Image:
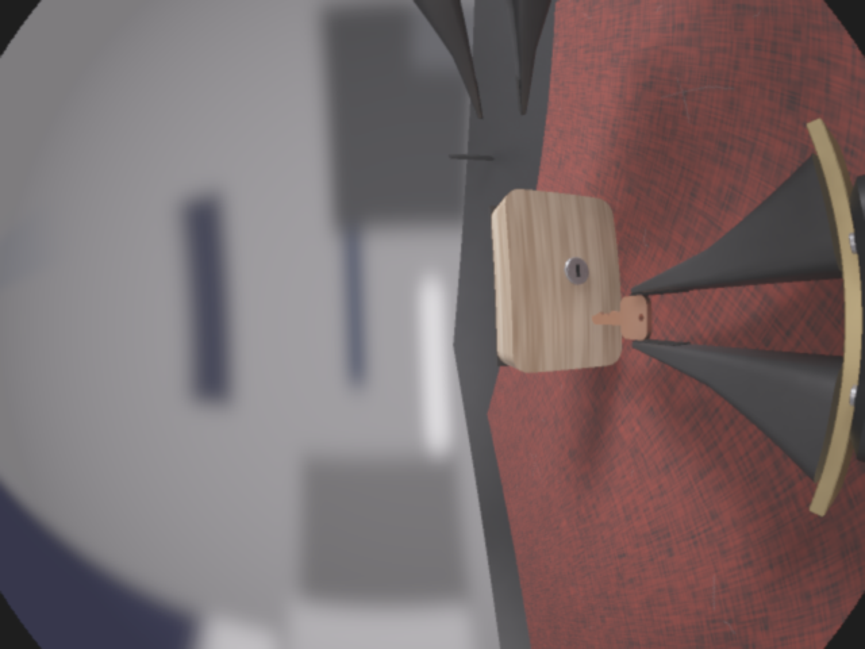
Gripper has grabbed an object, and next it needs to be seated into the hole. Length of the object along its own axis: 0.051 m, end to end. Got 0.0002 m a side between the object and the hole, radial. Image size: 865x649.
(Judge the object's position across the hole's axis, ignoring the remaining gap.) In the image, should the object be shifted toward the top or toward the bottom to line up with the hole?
Toward the top

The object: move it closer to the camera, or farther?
Closer
